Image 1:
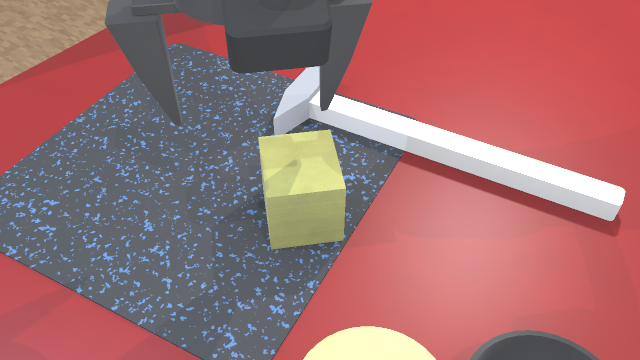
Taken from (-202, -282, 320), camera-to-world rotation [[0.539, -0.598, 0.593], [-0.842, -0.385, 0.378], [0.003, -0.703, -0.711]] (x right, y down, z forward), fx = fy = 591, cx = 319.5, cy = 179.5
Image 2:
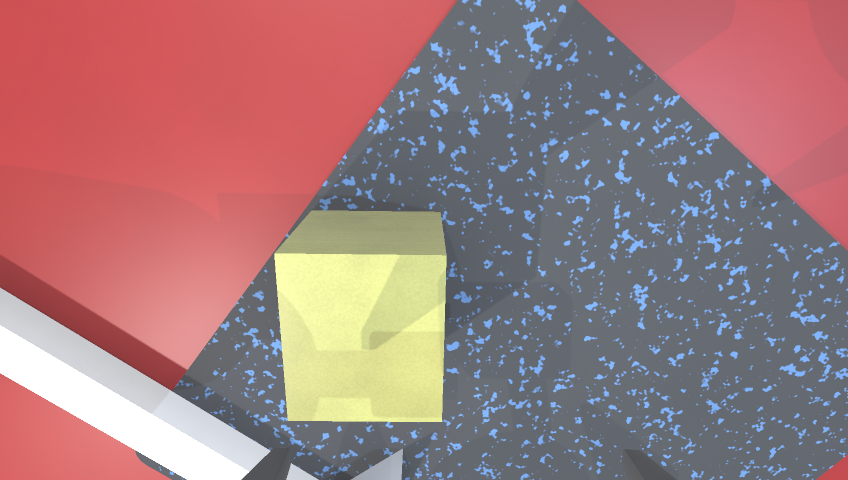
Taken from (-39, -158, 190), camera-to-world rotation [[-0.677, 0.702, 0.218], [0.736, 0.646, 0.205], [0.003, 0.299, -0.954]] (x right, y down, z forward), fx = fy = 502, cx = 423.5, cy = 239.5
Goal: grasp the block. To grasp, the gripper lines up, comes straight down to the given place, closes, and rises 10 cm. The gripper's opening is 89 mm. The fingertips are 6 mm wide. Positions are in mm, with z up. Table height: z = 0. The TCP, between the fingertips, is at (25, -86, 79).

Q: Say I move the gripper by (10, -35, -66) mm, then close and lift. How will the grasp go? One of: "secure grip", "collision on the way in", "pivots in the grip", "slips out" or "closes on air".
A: secure grip

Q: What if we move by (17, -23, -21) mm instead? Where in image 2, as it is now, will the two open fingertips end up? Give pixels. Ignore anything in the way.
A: (216, 398) and (506, 399)

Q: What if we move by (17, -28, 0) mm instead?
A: (166, 434) and (503, 436)

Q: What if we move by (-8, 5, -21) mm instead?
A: (337, 398) and (627, 400)

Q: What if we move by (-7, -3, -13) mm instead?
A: (308, 402) and (617, 404)

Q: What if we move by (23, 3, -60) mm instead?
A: (299, 387) and (525, 388)
